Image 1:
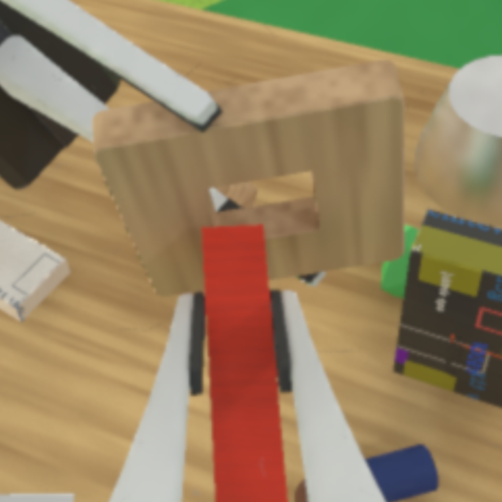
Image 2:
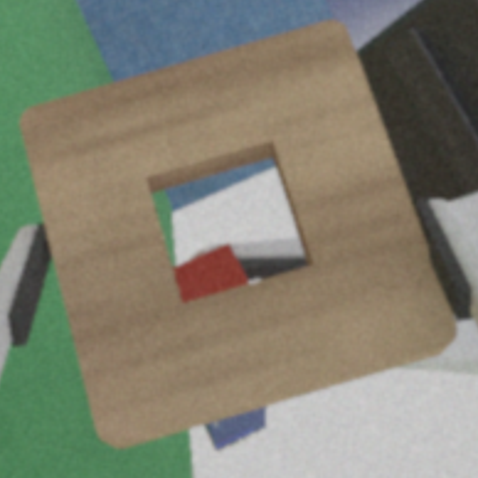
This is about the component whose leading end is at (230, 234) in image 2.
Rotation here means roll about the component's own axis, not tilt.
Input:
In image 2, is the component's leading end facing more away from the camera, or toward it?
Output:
away
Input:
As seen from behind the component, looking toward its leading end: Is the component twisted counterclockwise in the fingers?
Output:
yes
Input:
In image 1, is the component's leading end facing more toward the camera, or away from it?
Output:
toward
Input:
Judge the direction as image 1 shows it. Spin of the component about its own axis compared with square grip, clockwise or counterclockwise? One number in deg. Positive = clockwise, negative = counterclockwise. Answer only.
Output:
13
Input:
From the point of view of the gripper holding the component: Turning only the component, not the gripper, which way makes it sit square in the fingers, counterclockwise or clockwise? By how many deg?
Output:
13° clockwise
